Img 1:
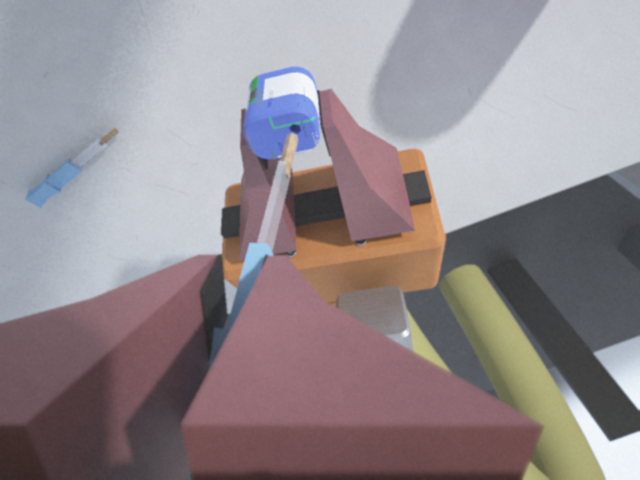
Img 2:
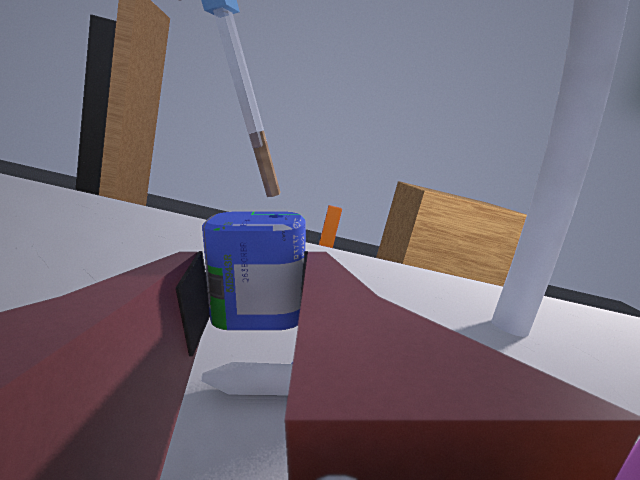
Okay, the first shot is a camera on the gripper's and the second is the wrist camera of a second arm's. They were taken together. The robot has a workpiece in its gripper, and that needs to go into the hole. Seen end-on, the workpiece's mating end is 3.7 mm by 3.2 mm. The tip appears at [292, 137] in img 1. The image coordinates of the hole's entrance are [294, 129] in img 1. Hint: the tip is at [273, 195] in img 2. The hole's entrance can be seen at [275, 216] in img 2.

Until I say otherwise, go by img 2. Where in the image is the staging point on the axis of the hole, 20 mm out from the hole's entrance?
[273, 132]
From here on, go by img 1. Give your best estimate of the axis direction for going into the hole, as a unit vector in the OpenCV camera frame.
[-0.04, -0.79, 0.61]
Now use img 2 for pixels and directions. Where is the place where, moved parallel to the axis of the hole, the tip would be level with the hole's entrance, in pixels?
[274, 215]
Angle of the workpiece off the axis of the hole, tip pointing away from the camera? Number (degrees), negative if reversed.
+5
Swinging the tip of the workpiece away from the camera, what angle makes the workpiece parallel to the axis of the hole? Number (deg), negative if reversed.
-5
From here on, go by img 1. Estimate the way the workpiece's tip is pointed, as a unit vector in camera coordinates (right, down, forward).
[0.15, -0.87, 0.47]
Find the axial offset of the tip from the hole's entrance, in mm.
5.1 mm
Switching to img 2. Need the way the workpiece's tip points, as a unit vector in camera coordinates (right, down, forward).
[0.22, 0.90, 0.37]
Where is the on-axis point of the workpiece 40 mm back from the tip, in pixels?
[223, 12]
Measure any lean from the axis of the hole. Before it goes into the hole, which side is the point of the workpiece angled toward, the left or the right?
It's angled toward the right.
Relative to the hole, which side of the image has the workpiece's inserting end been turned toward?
Right
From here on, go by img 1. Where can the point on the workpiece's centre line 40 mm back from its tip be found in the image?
[263, 251]
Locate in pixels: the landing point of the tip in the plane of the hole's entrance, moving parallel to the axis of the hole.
[292, 127]
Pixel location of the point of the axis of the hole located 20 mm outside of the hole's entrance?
[294, 172]
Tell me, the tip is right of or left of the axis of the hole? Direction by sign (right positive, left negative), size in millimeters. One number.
-0.7
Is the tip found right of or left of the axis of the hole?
left
